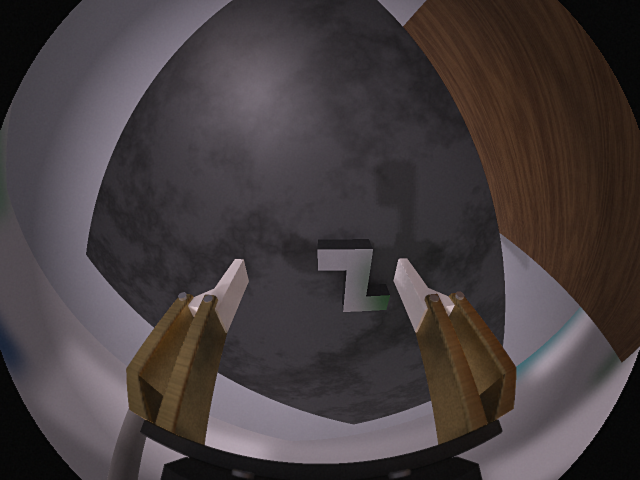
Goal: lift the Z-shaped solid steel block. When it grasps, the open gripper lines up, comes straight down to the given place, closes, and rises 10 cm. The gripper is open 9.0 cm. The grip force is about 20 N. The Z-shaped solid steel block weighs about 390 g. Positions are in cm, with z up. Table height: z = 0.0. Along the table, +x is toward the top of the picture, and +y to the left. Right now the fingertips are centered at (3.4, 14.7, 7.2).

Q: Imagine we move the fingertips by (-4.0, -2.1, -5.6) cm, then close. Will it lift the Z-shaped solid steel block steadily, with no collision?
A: Yes

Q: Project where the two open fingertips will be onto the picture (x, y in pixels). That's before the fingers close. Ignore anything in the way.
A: (294, 270) and (390, 268)

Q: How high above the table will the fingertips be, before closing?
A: 1.5 cm
